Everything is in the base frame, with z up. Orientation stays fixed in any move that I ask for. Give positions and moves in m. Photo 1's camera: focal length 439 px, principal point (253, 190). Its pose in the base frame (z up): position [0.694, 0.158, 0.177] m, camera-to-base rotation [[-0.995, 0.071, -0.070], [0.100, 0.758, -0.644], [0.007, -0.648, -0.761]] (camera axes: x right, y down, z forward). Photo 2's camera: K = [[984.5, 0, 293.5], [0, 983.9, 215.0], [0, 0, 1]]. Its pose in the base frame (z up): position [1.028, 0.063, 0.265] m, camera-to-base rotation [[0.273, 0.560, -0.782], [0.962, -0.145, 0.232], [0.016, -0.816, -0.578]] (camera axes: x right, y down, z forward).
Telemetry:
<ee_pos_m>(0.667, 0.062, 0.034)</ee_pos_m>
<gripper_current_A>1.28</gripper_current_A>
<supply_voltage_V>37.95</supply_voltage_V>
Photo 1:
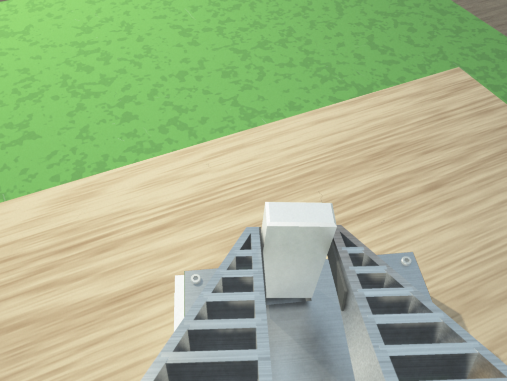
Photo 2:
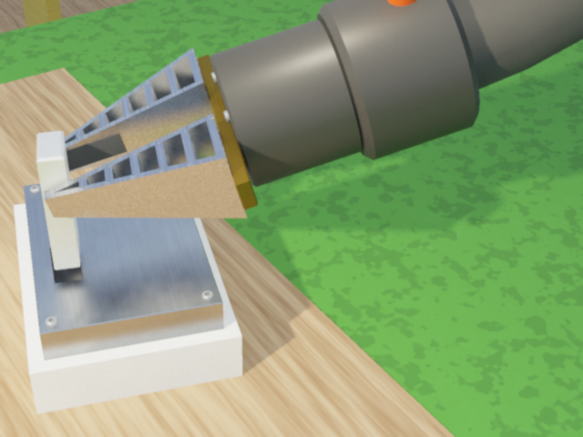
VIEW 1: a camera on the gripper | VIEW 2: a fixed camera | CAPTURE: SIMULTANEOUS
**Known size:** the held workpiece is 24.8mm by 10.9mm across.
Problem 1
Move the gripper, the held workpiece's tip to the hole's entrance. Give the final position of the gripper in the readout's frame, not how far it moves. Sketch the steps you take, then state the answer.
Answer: Now at (0.667, 0.062, 0.034)
Move by (0.001, -0.001, -0.004)
x: 0.667 + 0.001 = 0.668
y: 0.062 - 0.001 = 0.061
z: 0.034 - 0.004 = 0.030
=> (0.668, 0.061, 0.030)

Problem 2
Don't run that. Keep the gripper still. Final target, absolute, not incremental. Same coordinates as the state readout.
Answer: (0.667, 0.062, 0.034)
